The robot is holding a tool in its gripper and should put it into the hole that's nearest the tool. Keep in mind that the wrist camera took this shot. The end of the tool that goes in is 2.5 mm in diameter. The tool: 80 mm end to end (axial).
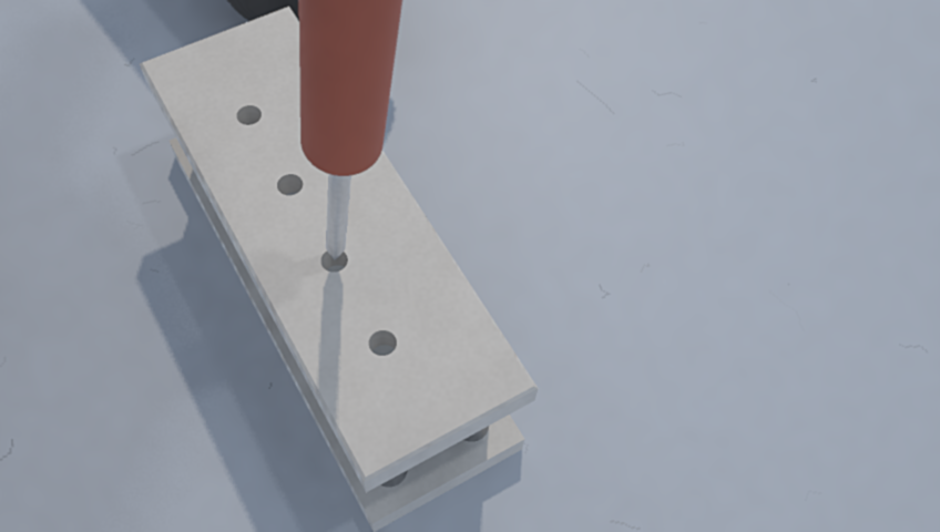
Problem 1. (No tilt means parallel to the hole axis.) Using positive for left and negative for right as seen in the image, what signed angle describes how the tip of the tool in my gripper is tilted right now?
5°
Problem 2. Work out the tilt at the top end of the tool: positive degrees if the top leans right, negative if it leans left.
+5°
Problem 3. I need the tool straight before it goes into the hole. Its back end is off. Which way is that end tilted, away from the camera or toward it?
Toward the camera.
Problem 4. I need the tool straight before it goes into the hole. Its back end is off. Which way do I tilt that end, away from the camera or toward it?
Away from the camera.
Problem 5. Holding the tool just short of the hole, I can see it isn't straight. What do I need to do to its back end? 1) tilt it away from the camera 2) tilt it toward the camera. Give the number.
1
